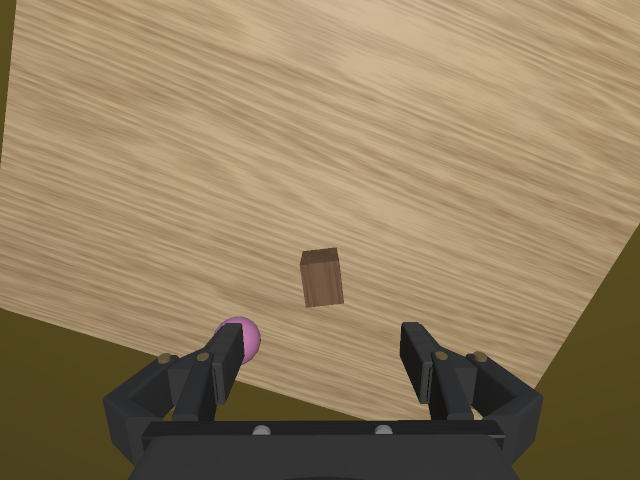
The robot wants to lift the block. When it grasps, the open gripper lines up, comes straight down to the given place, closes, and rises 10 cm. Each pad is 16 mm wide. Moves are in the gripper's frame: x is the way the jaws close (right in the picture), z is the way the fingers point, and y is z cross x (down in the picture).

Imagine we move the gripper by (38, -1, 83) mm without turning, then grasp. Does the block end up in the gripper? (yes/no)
no

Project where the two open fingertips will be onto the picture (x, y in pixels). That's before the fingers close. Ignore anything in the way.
(321, 277) and (420, 276)

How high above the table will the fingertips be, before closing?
20 mm

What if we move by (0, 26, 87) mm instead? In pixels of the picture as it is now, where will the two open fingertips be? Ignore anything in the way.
(274, 307) and (369, 307)

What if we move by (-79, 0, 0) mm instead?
(84, 341) and (239, 340)

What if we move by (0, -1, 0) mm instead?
(243, 337) and (399, 336)

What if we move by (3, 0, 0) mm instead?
(249, 340) and (405, 339)

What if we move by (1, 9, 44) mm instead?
(263, 313) and (381, 312)

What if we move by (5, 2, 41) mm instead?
(268, 305) and (390, 304)

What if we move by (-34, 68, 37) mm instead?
(215, 399) and (329, 398)

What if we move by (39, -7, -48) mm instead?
(324, 404) and (562, 403)
